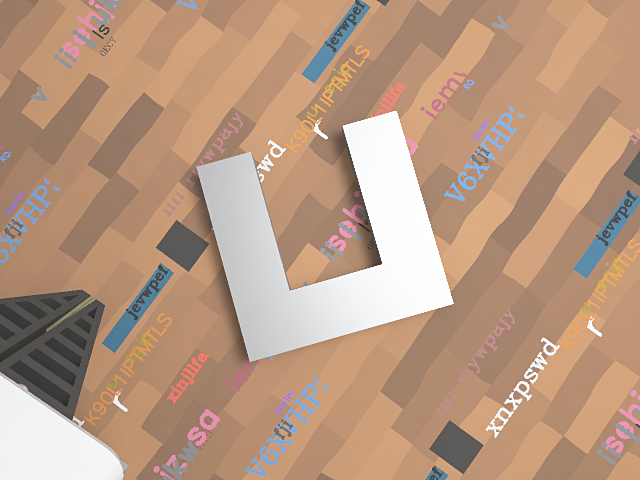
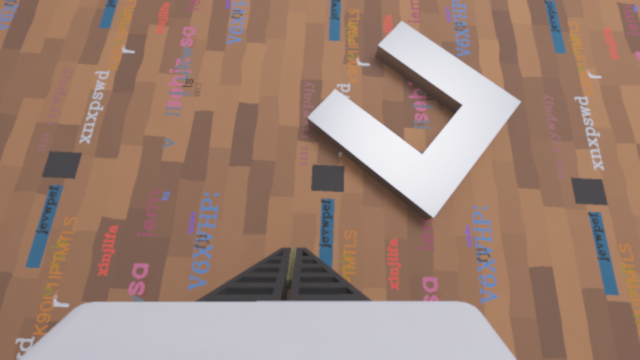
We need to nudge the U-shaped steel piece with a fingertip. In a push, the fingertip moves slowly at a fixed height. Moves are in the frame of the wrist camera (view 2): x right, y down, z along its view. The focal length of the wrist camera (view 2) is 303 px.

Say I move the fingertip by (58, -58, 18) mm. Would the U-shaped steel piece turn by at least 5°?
No.

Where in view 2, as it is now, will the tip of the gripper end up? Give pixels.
(394, 147)
